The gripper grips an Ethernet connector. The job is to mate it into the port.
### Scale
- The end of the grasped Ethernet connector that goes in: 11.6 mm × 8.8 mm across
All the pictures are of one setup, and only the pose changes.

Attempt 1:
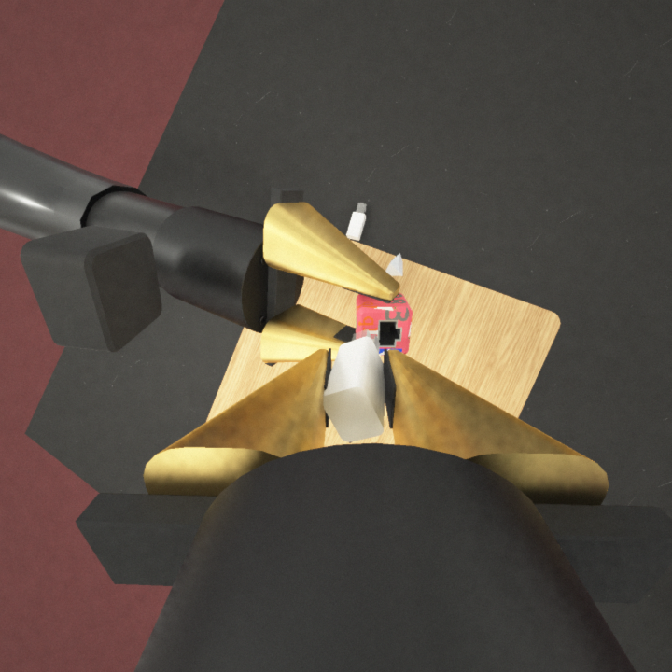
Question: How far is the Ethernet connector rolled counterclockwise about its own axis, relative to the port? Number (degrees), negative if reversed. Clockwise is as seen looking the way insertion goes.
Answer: 24.6
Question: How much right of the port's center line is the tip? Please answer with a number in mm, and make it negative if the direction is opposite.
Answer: -9.9
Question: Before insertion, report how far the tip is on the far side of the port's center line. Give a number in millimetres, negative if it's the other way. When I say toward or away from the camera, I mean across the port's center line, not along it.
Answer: 0.0

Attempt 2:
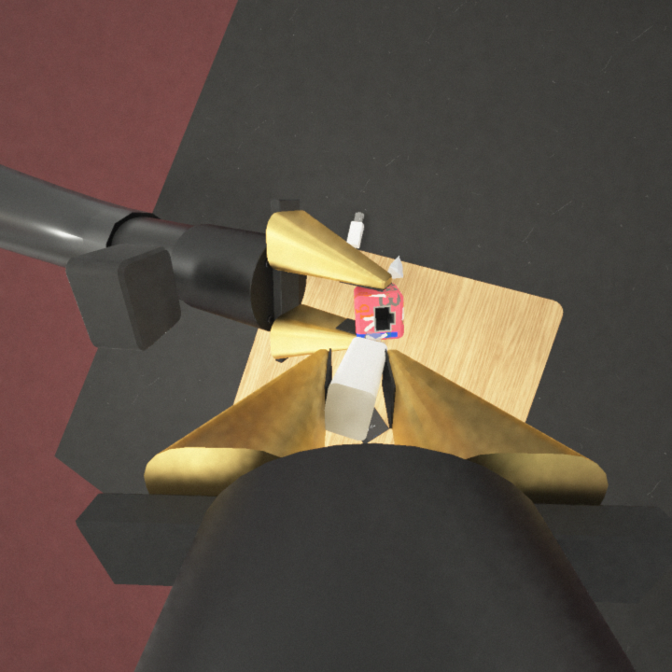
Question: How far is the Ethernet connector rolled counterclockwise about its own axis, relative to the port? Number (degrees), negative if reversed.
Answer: -14.6
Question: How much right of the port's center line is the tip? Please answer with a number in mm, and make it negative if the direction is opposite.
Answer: -7.4
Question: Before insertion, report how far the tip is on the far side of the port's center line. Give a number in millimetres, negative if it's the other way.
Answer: 2.7

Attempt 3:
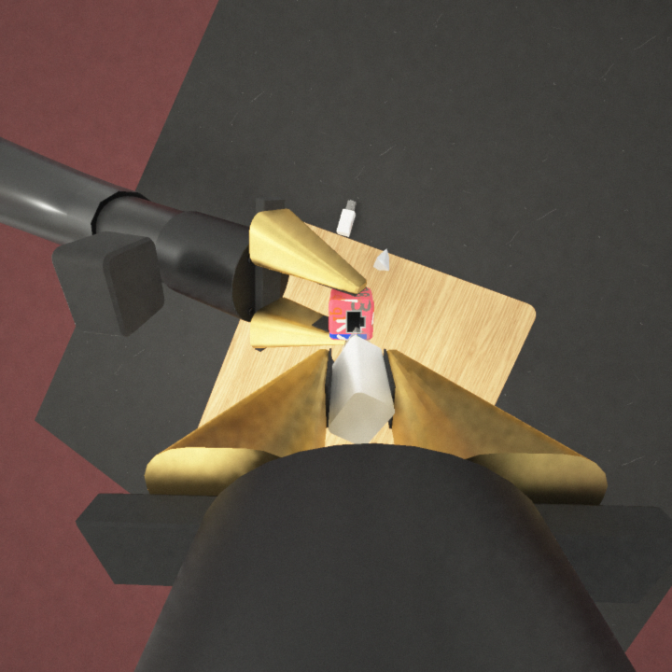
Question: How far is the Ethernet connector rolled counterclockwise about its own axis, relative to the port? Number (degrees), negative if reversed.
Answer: -30.7
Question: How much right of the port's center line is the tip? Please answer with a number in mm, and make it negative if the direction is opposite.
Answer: 0.4
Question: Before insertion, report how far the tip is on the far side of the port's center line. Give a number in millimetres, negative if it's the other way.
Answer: -4.2

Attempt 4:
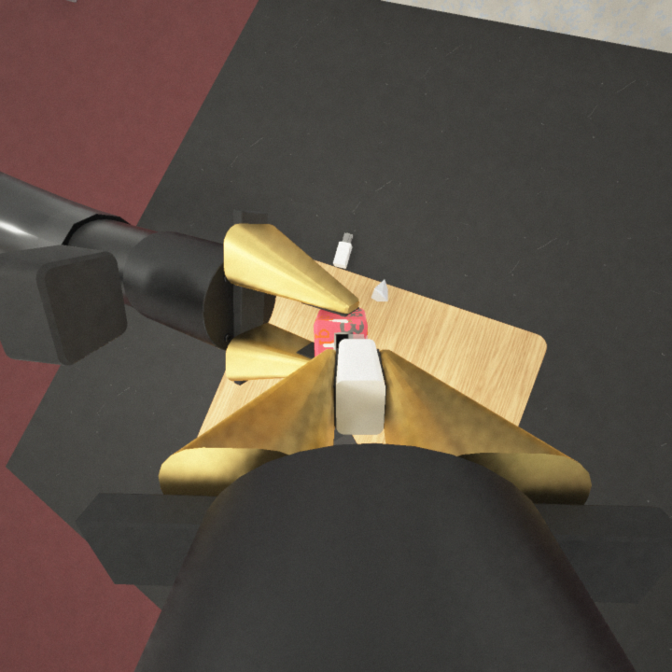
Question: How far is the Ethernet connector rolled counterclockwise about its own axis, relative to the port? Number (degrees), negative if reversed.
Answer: -0.8
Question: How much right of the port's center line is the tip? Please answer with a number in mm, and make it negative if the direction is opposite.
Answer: 5.4
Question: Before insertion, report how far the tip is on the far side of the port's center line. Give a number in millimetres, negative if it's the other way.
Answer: -0.6

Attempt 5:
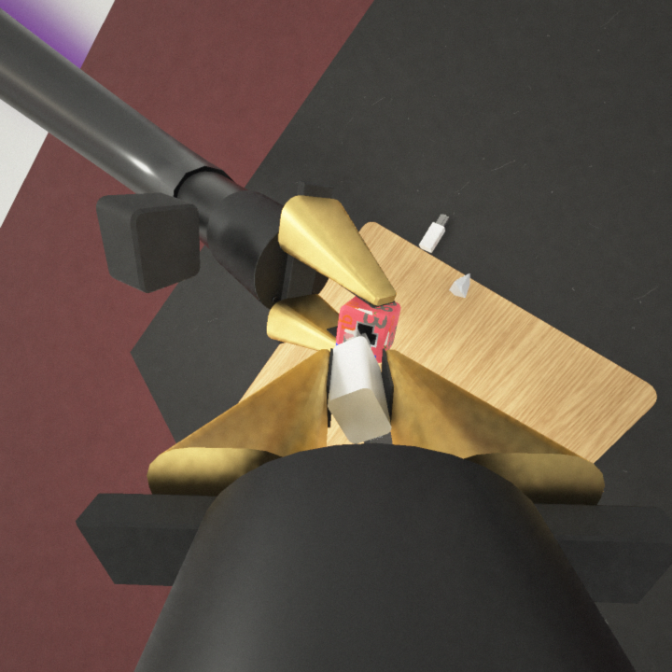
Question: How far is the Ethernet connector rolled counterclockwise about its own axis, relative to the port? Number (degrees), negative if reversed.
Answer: 32.6
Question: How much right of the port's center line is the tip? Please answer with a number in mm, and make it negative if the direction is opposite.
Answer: -2.1
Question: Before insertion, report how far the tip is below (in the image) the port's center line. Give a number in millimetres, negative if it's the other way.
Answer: 1.1

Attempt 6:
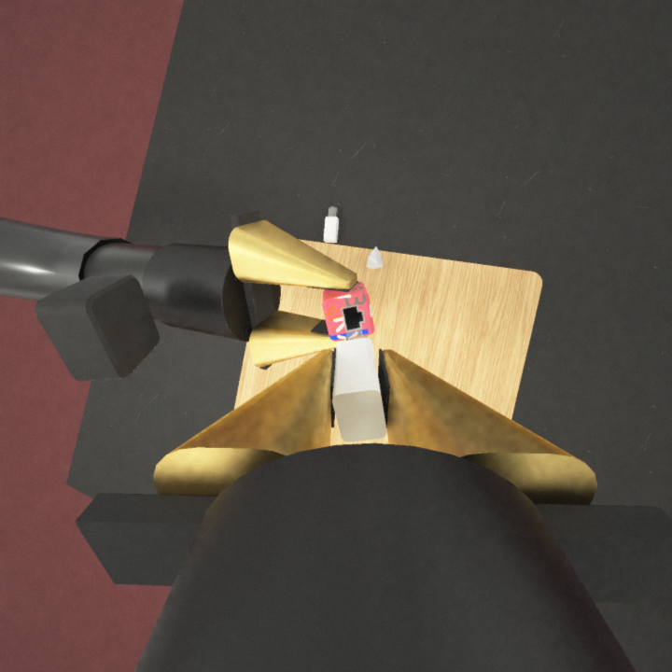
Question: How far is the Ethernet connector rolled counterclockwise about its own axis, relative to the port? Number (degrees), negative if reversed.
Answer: -0.9
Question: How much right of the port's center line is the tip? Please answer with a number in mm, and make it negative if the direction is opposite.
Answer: 0.1
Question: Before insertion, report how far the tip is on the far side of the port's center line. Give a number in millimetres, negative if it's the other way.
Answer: 2.0

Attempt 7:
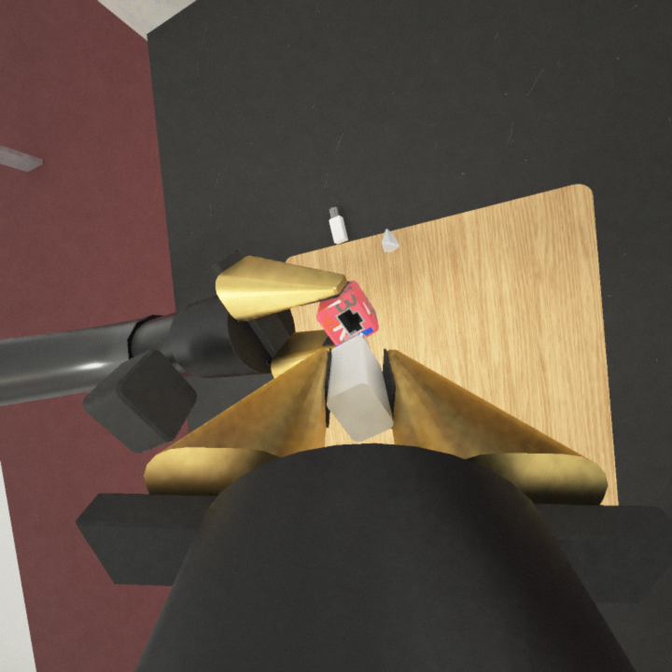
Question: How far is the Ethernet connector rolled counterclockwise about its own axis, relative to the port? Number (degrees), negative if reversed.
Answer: -1.7
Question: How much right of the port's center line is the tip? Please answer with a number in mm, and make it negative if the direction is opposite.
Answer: 2.2
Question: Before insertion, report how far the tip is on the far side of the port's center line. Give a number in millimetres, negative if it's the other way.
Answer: 3.7
